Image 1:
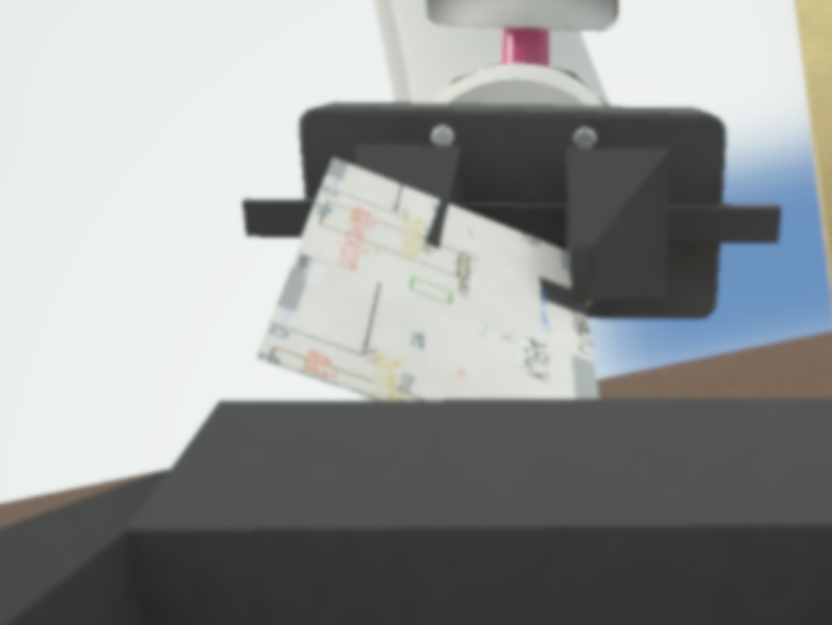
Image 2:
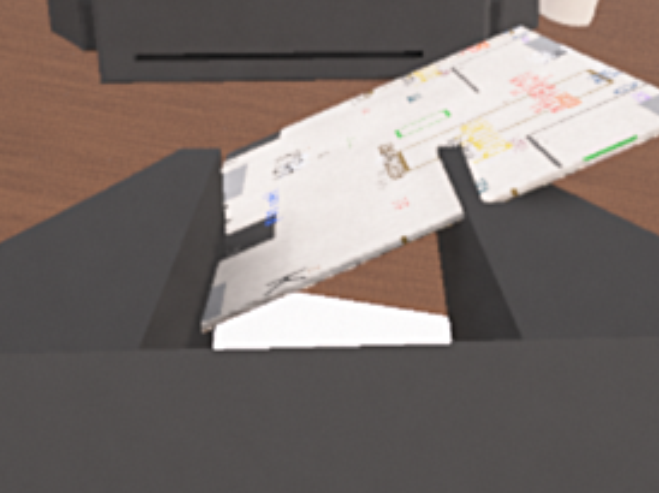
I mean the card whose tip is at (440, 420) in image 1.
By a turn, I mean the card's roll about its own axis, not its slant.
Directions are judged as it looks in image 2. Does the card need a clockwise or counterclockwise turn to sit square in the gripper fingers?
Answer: Clockwise
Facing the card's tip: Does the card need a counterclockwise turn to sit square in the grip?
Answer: Yes
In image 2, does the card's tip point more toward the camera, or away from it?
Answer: Away
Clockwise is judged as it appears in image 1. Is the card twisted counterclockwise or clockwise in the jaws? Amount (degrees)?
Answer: Clockwise, 23°
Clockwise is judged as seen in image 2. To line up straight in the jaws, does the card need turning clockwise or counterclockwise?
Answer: Clockwise
